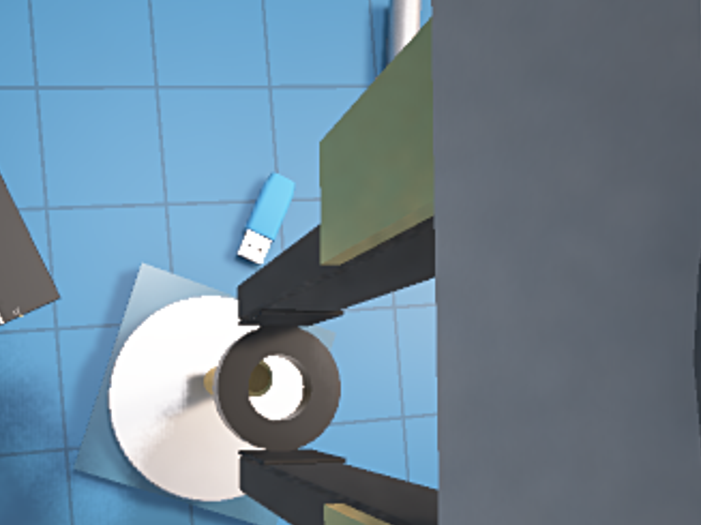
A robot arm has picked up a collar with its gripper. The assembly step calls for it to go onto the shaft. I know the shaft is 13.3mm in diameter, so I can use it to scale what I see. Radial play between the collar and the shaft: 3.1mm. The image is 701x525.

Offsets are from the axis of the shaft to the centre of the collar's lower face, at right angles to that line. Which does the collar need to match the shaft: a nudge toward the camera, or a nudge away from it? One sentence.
It needs a nudge toward the camera.
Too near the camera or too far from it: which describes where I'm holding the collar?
Too far from it.
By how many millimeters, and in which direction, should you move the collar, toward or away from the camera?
2.1 mm toward the camera
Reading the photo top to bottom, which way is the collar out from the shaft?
Toward the bottom
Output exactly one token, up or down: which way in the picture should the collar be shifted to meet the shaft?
up
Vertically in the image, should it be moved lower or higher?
Higher
